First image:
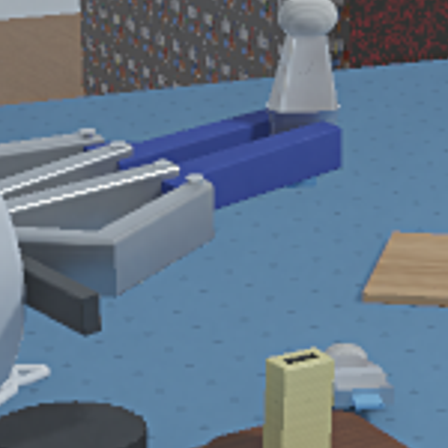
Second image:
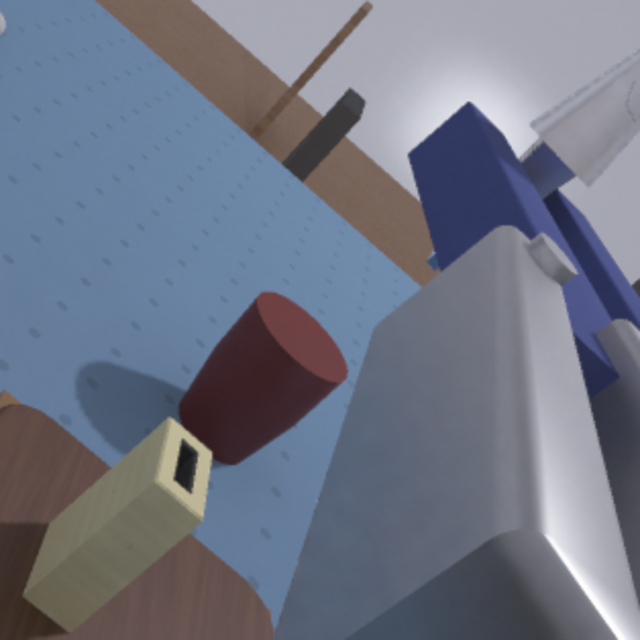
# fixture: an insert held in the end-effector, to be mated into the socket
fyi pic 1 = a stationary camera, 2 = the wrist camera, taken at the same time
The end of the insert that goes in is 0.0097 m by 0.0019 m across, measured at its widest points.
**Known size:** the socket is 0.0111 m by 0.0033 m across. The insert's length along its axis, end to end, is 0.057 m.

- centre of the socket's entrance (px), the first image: (300, 358)
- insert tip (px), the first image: (299, 186)
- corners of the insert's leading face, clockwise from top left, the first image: (283, 185), (313, 184), (314, 186), (285, 187)
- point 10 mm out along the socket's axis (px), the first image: (302, 329)
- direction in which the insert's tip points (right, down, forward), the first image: [-0.04, 0.90, 0.44]
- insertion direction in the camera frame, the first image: [-0.04, 0.90, 0.44]
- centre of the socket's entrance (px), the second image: (186, 465)
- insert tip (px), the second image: (433, 261)
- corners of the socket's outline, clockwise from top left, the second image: (183, 440), (196, 452), (189, 491), (175, 479)
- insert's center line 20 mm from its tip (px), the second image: (531, 176)
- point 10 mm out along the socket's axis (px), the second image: (226, 430)
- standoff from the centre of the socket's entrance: 57.1 mm
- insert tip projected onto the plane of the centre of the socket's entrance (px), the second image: (183, 477)
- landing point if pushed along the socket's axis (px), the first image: (291, 360)
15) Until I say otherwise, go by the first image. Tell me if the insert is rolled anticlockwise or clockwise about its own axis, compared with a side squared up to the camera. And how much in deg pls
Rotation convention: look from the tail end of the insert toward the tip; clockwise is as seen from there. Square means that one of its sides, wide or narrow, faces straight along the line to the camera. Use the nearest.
Unclear from this view: somewhere between 8.0 degrees clockwise and 36.0 degrees anticlockwise. A closer look or another angle would help.
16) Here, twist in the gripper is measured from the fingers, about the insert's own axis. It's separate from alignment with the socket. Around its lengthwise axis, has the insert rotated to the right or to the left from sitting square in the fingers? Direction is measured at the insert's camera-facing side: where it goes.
left
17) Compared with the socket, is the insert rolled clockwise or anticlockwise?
clockwise
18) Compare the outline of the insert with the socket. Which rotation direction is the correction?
Counterclockwise
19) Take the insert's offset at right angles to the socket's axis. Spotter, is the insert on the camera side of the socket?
Yes
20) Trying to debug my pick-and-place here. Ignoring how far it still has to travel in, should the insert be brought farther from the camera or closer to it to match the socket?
Farther
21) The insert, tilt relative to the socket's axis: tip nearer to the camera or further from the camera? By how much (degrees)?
0.0 degrees
